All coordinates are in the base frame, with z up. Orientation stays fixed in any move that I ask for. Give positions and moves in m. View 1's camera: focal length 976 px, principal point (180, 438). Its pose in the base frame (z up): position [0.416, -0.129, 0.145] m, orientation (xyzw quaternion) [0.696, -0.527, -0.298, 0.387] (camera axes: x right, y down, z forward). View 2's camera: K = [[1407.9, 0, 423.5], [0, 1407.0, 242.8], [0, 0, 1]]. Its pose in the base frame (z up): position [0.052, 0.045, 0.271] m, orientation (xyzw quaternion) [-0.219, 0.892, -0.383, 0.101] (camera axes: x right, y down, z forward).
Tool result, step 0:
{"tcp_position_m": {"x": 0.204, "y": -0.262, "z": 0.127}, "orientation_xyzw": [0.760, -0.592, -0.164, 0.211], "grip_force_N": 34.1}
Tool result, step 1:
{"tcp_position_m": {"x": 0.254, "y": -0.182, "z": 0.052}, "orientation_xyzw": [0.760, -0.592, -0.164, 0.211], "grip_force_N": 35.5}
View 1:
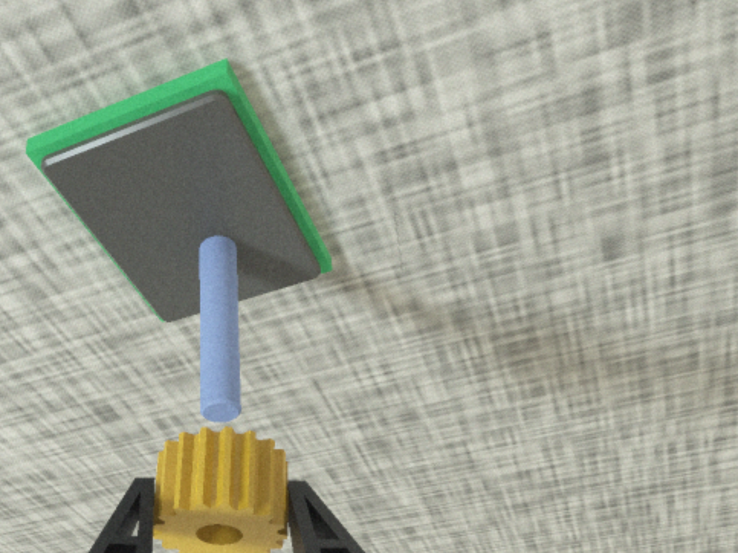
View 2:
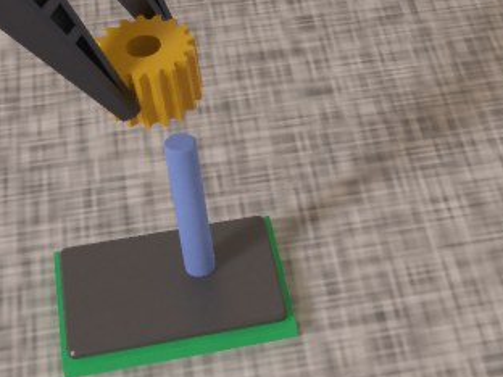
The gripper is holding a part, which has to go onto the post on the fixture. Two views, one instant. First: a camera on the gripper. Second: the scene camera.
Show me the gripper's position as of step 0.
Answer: {"x": 0.204, "y": -0.262, "z": 0.127}
